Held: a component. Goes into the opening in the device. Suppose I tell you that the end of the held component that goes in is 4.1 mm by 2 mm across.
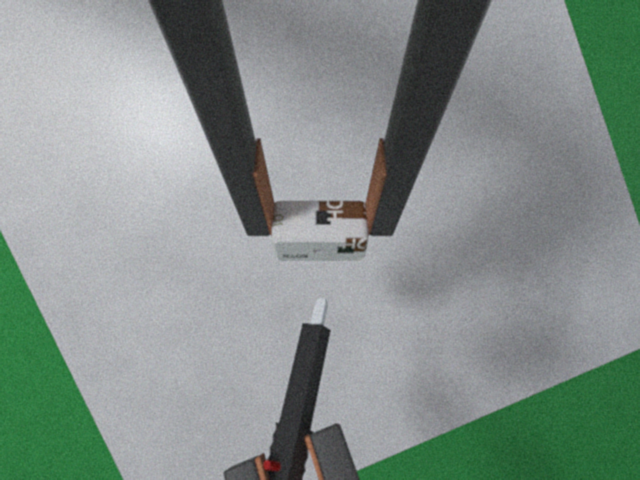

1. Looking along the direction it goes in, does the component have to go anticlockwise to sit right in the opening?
No
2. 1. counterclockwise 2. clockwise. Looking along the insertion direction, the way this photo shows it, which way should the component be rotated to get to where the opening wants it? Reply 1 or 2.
2
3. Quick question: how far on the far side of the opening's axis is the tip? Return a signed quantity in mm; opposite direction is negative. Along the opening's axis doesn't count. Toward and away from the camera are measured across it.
3
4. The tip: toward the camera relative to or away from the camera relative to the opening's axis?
Away
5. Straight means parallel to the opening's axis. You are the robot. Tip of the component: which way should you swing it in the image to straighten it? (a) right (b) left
b
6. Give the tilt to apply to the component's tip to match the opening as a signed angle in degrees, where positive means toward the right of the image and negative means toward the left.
-12°
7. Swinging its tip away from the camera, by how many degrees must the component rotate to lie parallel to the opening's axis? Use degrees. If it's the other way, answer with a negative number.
1
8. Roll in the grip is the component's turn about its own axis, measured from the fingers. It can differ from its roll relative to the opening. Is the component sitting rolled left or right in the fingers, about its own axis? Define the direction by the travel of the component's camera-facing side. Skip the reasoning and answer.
Left
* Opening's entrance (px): (320,251)
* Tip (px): (322,299)
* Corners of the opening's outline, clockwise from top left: (313,249), (326,249), (326,252), (313,252)
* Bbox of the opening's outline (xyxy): [313, 249, 326, 252]
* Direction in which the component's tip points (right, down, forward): [0.21, -0.87, 0.45]
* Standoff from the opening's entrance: 17 mm
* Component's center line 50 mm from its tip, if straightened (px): (323,469)
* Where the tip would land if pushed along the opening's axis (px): (322,254)
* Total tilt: 12°
